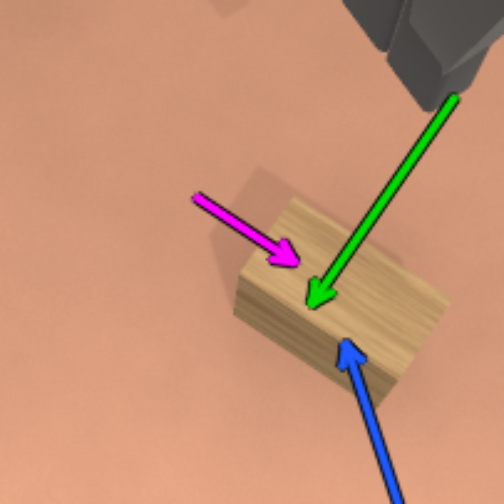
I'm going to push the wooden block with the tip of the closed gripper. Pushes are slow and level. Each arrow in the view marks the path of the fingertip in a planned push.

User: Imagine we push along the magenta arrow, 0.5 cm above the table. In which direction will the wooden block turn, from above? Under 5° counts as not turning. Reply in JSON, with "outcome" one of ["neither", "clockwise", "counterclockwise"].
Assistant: {"outcome": "clockwise"}
